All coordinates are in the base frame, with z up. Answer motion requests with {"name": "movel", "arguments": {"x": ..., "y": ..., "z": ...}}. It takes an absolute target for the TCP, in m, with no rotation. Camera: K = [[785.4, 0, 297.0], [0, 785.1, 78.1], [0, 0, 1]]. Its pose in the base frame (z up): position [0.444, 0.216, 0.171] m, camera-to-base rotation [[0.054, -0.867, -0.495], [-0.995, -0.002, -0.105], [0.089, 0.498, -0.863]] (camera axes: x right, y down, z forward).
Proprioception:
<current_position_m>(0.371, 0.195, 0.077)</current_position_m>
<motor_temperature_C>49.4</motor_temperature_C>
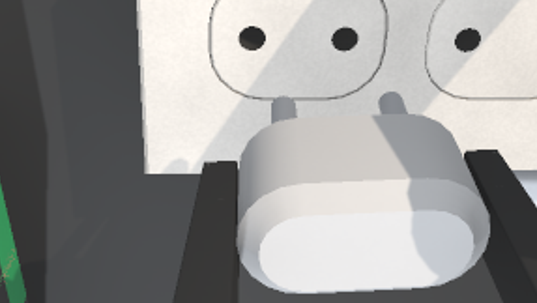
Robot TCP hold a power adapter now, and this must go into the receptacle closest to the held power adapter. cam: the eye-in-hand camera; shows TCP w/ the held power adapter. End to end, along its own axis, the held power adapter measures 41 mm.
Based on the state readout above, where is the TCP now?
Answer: (0.371, 0.195, 0.077)
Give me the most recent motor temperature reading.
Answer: 49.4 C
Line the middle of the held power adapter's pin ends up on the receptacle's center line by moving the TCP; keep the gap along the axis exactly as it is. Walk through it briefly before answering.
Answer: Now at (0.371, 0.195, 0.077)
Move by (0.000, 0.005, 0.000)
x: 0.371 + 0.000 = 0.371
y: 0.195 + 0.005 = 0.200
z: 0.077 + 0.000 = 0.077
=> {"name": "movel", "arguments": {"x": 0.371, "y": 0.200, "z": 0.077}}
